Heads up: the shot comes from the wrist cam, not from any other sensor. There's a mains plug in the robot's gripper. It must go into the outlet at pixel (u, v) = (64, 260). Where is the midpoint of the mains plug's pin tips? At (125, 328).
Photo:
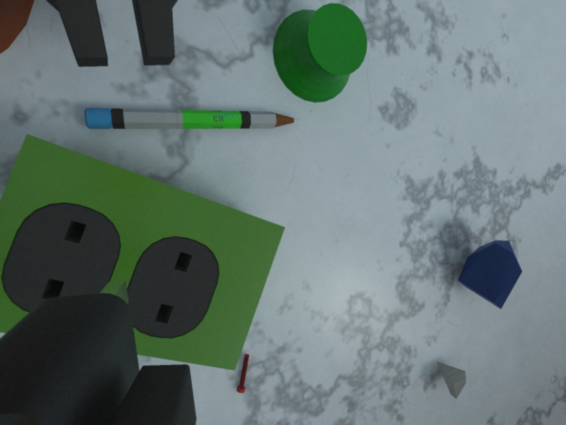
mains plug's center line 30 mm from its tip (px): (78, 414)
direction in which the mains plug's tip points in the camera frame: [-0.14, -0.22, 0.97]
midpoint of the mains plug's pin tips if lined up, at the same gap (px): (30, 298)
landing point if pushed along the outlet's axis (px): (128, 284)

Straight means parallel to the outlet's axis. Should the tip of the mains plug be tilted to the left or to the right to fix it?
The tip should be tilted to the left.

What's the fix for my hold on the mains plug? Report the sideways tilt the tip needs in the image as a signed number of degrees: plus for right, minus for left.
-14°

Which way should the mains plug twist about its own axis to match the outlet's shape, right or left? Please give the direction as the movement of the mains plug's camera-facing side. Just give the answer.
right

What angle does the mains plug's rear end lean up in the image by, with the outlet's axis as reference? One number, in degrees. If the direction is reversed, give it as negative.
-8

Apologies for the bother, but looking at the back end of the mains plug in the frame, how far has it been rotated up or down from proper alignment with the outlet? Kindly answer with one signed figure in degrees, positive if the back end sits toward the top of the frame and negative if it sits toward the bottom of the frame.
-8°

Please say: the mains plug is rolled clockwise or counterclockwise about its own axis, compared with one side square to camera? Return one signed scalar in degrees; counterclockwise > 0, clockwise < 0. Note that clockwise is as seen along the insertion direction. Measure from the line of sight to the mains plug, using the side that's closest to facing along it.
32

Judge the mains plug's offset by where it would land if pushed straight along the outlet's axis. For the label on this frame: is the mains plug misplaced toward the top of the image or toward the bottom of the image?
Bottom

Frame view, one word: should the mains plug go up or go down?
up

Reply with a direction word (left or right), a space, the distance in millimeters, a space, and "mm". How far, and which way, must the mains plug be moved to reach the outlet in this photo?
left 20.9 mm

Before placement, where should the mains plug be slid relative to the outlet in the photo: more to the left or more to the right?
It should be slid more to the left.
